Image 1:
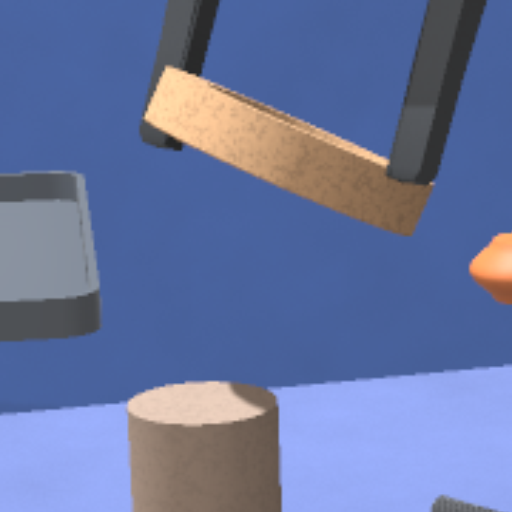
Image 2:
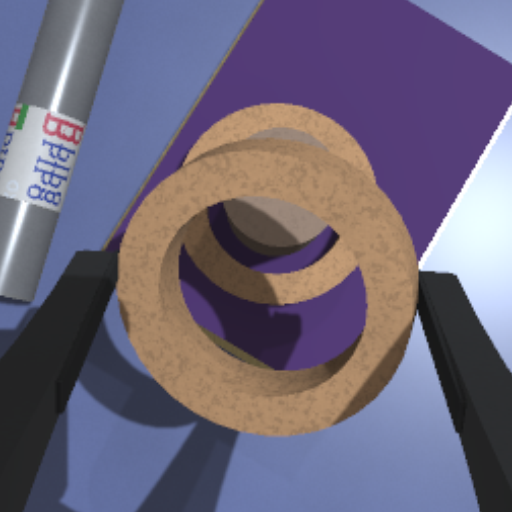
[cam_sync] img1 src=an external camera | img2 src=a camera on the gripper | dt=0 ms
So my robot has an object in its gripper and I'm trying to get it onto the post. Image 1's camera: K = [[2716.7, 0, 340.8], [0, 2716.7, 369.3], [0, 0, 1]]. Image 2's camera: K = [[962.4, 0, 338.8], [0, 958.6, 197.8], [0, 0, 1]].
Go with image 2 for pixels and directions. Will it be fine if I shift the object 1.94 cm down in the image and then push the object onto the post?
No. That move goes the wrong way. Tilt the object's tail end 15 deg right and 22 deg up in the image, pivoting on its leading end. Move the object 1.94 cm up in the image. Then push it straight on.
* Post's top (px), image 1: (202, 402)
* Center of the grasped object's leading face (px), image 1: (278, 177)
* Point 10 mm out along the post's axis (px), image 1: (199, 342)
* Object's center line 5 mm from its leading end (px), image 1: (290, 149)
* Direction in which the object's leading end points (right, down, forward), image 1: [-0.40, 0.91, 0.11]
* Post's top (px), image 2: (281, 186)
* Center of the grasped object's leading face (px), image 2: (275, 278)
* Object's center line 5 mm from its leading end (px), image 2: (267, 289)
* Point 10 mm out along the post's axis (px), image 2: (283, 180)
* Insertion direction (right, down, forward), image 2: [-0.09, 0.11, 0.99]
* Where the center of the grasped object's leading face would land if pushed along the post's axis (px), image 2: (271, 282)
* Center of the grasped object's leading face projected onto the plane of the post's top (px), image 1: (285, 376)
